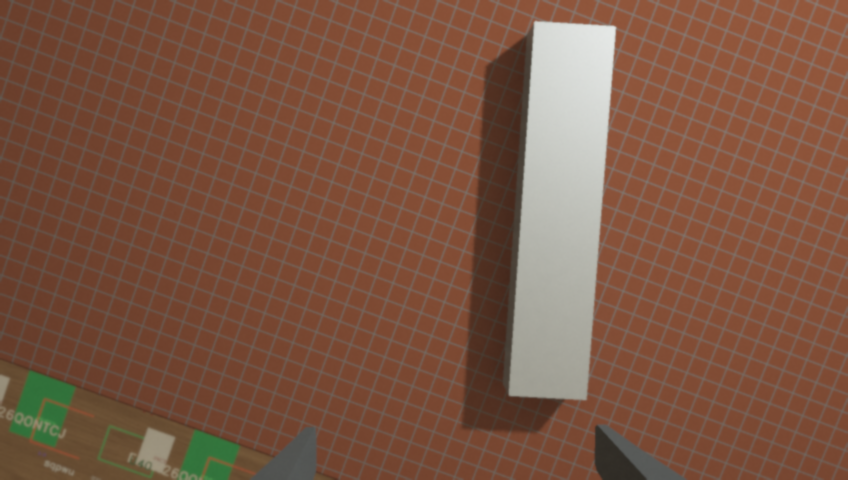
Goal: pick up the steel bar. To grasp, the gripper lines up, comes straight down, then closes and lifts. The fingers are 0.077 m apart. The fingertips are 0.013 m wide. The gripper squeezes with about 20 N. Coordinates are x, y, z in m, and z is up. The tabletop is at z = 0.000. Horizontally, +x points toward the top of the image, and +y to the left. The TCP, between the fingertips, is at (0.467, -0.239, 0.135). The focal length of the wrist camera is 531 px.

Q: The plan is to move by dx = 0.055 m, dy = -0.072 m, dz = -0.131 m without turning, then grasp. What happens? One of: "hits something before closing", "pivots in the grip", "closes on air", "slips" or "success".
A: success
